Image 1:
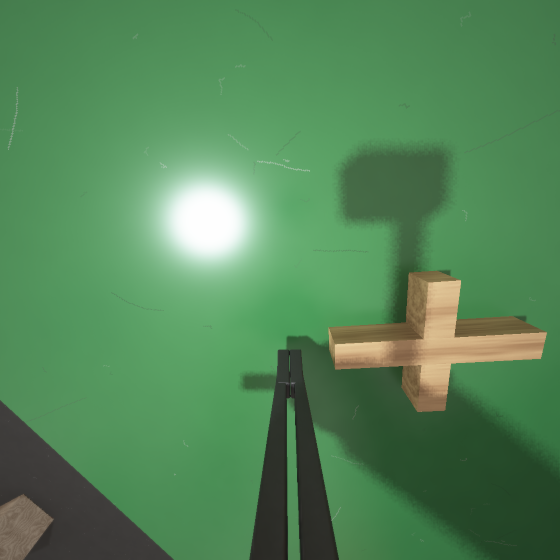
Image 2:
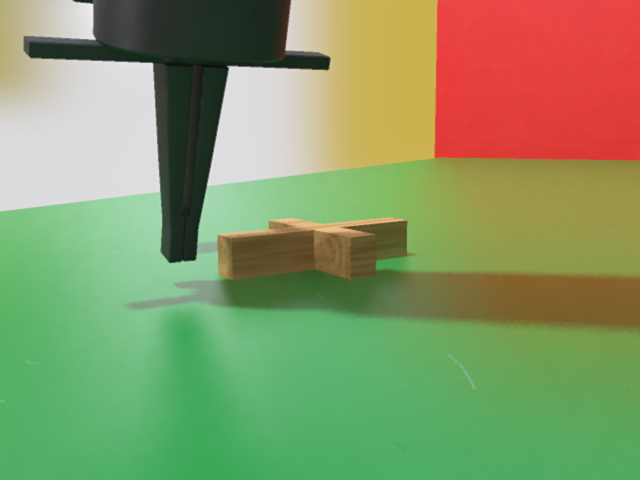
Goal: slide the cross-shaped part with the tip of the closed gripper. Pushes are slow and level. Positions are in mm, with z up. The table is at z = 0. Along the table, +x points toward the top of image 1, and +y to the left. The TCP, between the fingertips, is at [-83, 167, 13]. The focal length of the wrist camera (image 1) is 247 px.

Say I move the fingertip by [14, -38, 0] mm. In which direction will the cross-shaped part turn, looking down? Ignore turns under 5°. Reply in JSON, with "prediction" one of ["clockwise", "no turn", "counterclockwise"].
{"prediction": "clockwise"}

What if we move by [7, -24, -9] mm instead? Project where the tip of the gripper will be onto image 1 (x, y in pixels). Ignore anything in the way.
[330, 337]

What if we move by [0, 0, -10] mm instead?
[289, 347]
